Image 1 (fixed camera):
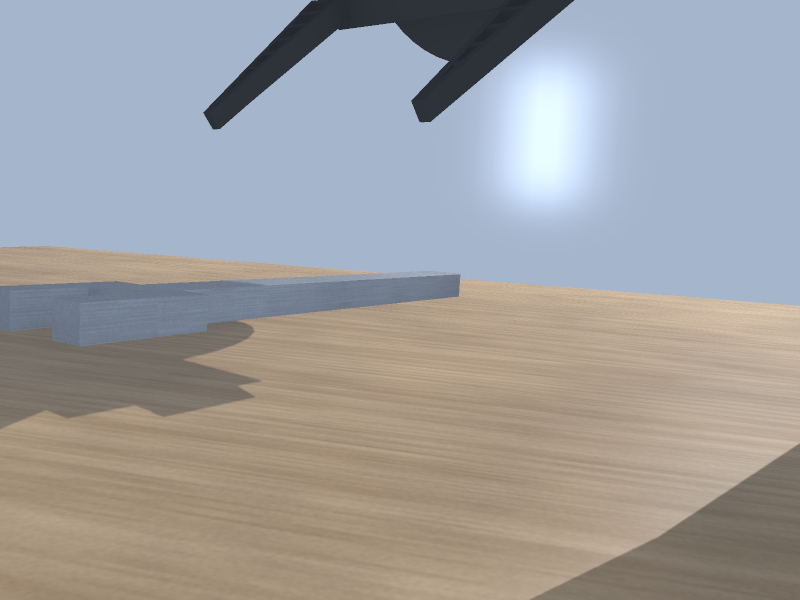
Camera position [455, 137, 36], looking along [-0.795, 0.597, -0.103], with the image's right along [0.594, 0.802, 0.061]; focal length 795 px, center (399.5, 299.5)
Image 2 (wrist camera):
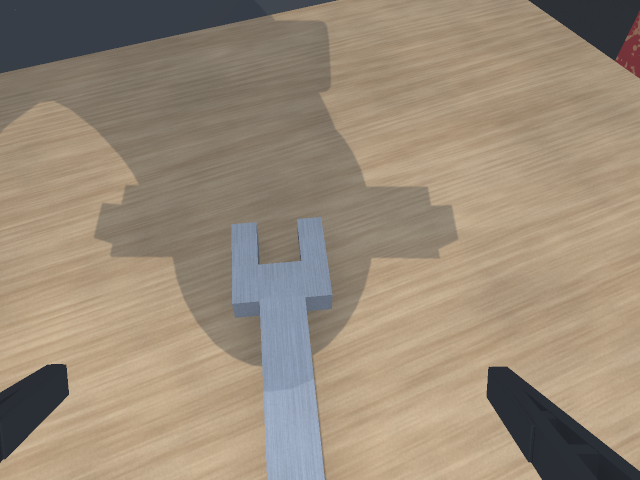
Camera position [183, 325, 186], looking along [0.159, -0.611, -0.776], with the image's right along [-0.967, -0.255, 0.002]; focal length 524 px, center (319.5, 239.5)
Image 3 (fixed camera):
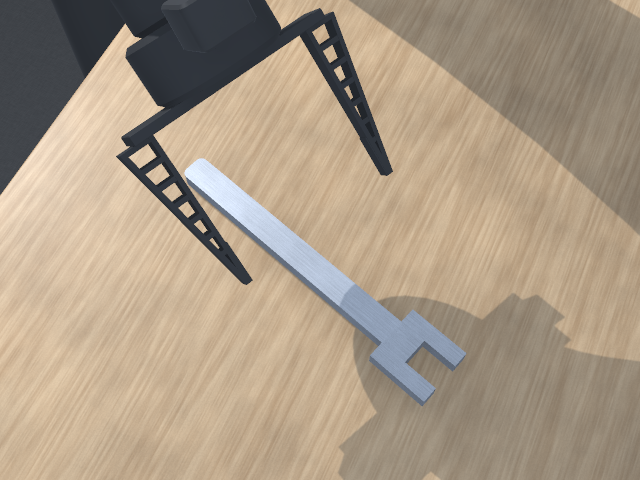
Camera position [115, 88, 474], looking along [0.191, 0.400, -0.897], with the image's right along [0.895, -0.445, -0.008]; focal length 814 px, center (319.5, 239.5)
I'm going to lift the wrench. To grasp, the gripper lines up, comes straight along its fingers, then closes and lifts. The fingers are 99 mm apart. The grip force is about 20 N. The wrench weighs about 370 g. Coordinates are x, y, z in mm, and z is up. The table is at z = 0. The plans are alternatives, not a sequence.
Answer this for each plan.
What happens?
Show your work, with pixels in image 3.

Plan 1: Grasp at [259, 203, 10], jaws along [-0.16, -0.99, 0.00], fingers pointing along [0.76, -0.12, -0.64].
Open fingertips: [425, 262] and [485, 411]
Their height above the table: 10 mm
Way in: clear.
The fingers overlap it by 6 mm from their tips.
They meet a corner or a slope.
That's too steep for friction to hold.
Answer: It slips out of the fingers as they lift.

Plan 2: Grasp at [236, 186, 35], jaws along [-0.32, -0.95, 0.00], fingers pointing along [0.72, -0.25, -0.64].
Open fingertips: [424, 280] and [459, 449]
Their height above the table: 35 mm
Way in: clear.
Between the pads: nothing. They close 28 mm to the side of it.
Answer: The fingers miss it, and close on air.
